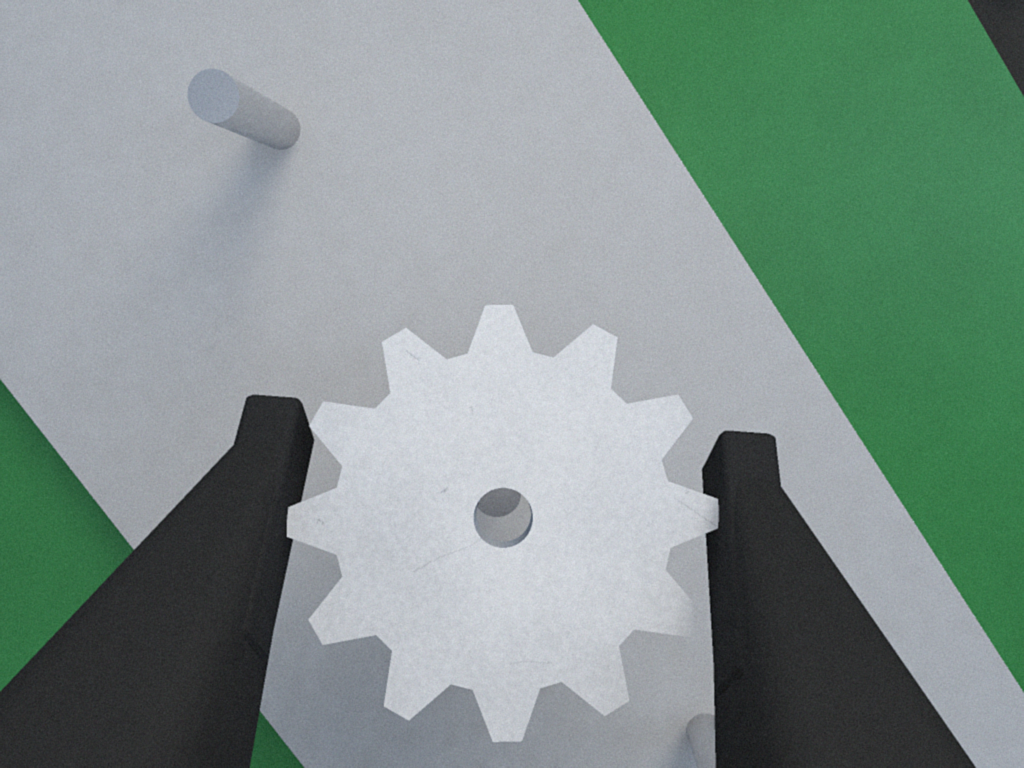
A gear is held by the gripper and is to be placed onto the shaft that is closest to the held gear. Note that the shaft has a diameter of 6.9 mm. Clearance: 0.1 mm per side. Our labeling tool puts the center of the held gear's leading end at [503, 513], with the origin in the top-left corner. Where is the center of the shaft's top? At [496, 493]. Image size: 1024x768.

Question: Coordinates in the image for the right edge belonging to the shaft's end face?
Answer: [520, 496]
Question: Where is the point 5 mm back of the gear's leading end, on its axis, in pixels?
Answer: [503, 515]
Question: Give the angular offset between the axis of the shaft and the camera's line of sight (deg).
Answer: 16°
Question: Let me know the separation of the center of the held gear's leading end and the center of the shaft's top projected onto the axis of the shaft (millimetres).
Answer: 8.9 mm
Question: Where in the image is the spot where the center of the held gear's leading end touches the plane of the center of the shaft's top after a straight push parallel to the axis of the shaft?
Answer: [505, 494]
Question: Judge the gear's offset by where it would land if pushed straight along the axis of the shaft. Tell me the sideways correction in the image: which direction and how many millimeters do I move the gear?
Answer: Left, 1.2 mm
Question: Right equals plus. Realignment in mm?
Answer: -1.2 mm
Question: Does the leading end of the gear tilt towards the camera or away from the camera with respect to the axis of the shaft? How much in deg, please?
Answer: away, 15°
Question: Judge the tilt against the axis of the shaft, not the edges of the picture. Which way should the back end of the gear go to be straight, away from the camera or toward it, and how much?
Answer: Away from the camera, 15 degrees.
